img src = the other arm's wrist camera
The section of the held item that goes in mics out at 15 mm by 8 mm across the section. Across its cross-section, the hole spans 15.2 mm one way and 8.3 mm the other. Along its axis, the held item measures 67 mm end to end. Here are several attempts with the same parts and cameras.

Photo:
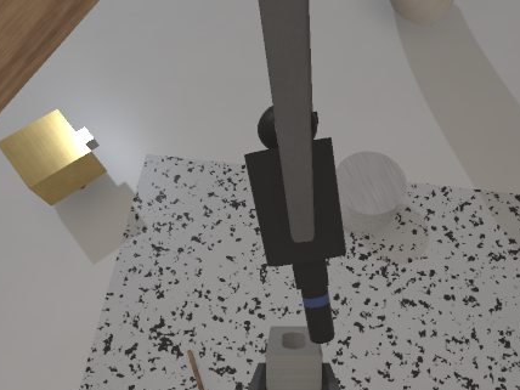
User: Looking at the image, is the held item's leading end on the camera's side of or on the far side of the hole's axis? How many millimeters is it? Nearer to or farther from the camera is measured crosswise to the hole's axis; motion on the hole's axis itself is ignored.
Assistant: 7.3 mm to the camera's side
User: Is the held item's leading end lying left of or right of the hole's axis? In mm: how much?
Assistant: 9.6 mm right
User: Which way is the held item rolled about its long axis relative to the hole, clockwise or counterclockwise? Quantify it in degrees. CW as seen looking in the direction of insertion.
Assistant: 4 degrees clockwise
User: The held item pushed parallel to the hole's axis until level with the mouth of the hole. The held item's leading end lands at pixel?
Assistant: [321, 349]
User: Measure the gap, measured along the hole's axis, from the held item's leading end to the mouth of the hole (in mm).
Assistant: 5.7

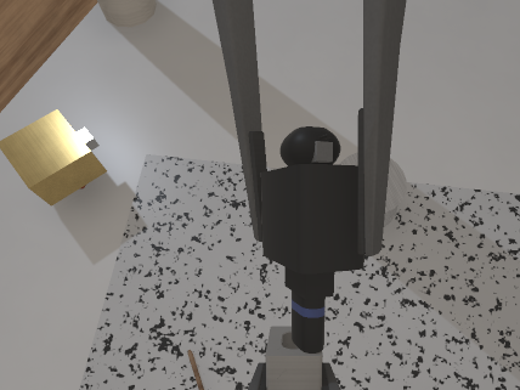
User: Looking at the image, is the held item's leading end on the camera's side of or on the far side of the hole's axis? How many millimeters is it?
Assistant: 4.5 mm to the camera's side
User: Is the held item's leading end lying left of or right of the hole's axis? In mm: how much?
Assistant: 4.7 mm right
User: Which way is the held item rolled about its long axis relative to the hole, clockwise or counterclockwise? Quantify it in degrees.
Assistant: 23 degrees counterclockwise
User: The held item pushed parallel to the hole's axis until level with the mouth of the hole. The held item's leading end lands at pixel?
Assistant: [307, 344]
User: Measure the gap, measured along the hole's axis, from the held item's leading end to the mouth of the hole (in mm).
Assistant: 0.1

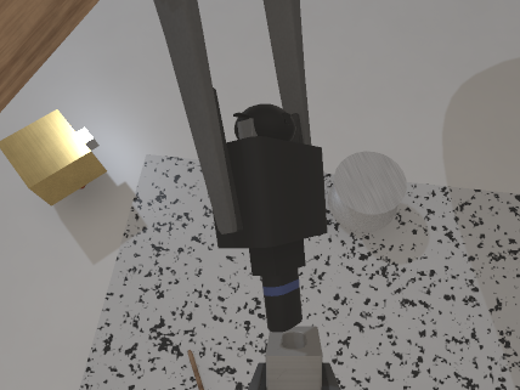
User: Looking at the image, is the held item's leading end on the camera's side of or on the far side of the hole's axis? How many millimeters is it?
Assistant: 2.8 mm to the camera's side
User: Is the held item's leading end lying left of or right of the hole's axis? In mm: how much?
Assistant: 2.9 mm left
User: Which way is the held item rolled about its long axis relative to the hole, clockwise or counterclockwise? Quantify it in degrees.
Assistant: 33 degrees clockwise
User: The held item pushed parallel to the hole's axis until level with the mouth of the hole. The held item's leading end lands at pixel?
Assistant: [285, 342]
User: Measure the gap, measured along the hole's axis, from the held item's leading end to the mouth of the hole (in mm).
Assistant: 6.6

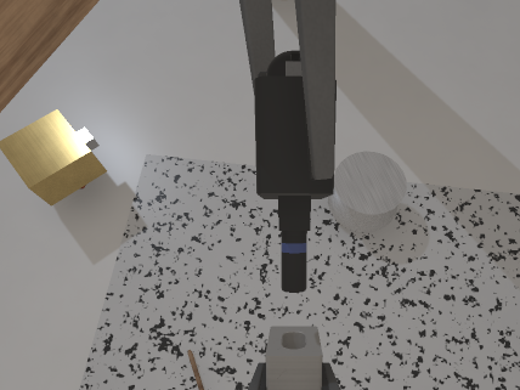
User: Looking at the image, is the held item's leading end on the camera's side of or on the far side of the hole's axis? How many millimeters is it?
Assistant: 2.6 mm to the camera's side
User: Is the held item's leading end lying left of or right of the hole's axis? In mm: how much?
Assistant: 0.1 mm left
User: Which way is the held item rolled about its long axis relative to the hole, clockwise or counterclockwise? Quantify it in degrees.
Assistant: 2 degrees counterclockwise
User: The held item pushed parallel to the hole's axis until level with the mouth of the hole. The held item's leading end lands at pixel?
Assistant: [293, 342]
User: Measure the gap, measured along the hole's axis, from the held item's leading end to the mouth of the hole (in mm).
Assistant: 19.7

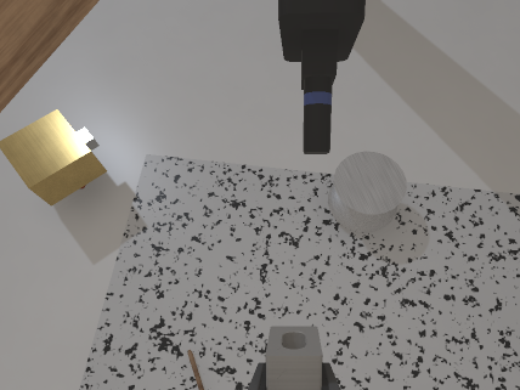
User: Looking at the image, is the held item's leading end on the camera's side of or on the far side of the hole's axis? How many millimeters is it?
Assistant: 2.5 mm to the far side
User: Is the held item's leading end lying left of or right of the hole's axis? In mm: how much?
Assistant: 6.8 mm right
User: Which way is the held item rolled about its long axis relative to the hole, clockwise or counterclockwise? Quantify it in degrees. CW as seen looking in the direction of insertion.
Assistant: 1 degree clockwise
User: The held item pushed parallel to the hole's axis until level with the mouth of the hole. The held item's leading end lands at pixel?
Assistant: [313, 336]
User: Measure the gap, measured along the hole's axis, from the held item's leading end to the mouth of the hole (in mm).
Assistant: 61.8

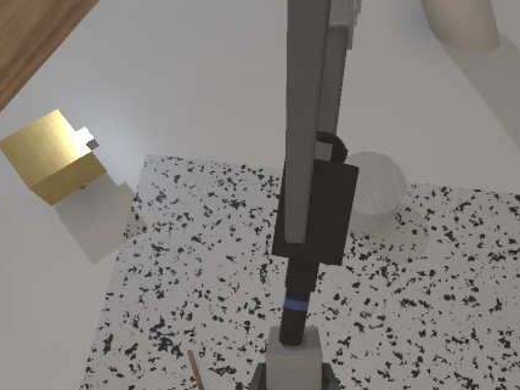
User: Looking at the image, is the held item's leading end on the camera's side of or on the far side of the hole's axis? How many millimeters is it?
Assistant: 2.3 mm to the camera's side
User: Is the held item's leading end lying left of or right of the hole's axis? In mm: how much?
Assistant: 1.4 mm left
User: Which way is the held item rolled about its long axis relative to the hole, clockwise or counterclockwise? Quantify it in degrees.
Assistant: 1 degree counterclockwise
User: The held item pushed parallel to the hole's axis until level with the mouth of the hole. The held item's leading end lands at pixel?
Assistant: [290, 342]
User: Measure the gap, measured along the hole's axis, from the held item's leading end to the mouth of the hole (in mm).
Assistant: 1.2

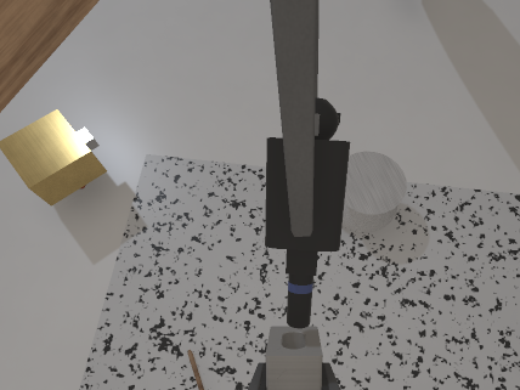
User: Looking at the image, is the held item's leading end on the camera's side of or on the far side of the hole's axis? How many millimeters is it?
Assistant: 0.1 mm to the far side
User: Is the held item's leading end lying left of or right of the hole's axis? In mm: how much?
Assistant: 1.6 mm right
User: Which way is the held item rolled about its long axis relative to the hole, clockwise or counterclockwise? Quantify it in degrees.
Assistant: 3 degrees clockwise
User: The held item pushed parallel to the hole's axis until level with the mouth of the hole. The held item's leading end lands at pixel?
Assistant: [298, 339]
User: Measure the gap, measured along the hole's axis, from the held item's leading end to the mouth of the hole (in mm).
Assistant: 7.7

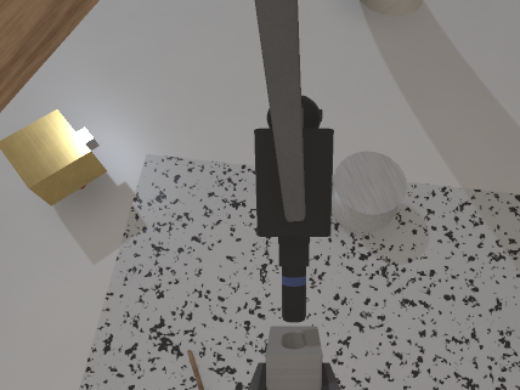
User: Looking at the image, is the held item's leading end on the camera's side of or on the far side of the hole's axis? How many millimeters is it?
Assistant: 0.0 mm
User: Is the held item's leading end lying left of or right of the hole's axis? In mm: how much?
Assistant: 0.0 mm
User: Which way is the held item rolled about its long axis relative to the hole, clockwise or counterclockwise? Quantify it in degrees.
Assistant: 0 degrees
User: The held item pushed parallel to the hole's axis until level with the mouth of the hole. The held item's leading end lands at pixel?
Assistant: [294, 339]
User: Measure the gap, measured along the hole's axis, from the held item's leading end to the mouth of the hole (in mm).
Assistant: 9.1
